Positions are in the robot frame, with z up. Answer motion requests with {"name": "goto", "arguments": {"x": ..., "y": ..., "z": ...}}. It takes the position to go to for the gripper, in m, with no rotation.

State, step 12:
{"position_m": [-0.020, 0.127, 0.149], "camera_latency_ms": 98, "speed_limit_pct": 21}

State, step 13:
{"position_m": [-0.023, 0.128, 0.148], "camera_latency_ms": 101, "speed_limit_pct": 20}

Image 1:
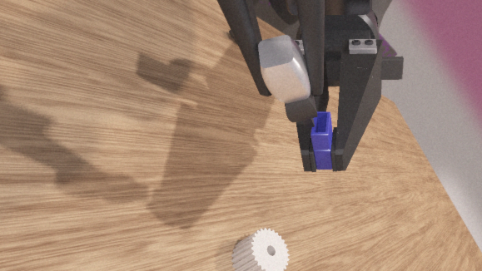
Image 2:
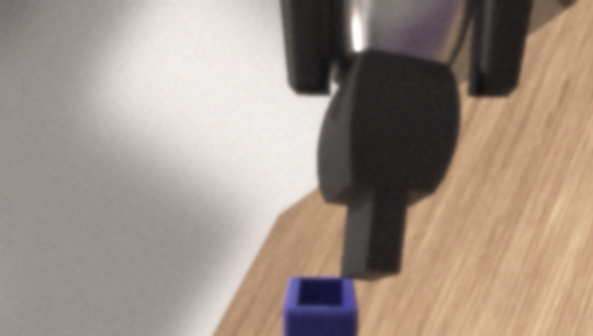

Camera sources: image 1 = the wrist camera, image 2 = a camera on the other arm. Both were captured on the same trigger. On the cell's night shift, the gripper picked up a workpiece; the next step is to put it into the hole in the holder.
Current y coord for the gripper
0.128
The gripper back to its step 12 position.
{"name": "goto", "arguments": {"x": -0.020, "y": 0.127, "z": 0.149}}
